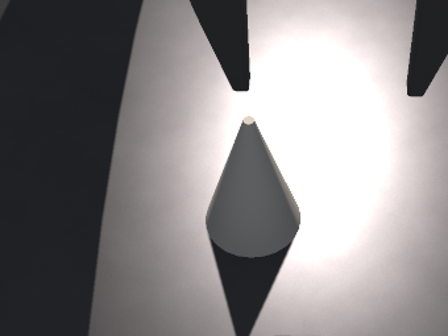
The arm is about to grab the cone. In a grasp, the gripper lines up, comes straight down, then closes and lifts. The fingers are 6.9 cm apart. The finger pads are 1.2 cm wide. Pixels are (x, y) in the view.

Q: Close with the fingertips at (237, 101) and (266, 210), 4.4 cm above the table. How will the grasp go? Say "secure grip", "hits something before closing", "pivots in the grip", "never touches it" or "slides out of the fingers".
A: secure grip
